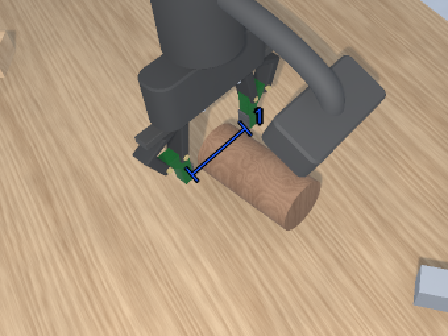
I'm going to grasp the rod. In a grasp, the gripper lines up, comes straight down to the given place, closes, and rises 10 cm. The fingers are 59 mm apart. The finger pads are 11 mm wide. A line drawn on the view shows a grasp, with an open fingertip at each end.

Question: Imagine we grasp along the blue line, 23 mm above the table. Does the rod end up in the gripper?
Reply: Yes.
